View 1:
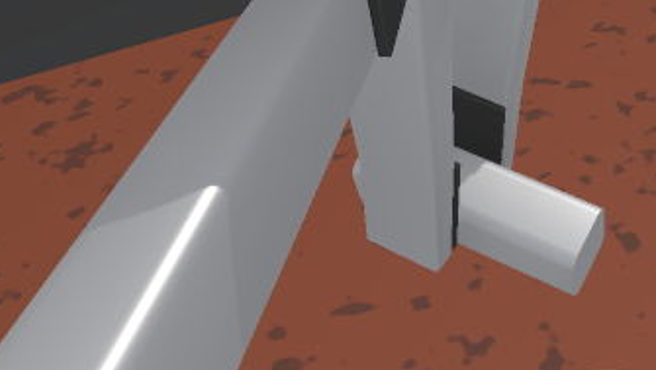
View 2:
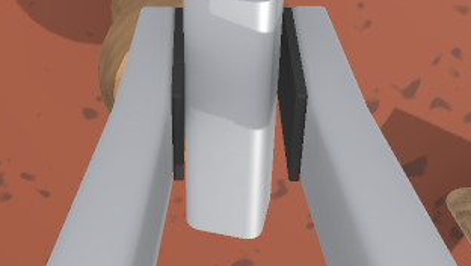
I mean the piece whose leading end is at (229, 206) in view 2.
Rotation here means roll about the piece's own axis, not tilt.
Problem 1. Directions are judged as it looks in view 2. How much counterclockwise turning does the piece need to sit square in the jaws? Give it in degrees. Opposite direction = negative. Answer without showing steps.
14

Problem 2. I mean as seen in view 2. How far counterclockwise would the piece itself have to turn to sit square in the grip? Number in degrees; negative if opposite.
14

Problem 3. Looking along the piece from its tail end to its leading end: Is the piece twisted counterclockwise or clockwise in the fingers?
clockwise

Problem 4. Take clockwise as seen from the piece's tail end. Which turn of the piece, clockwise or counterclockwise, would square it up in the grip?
counterclockwise
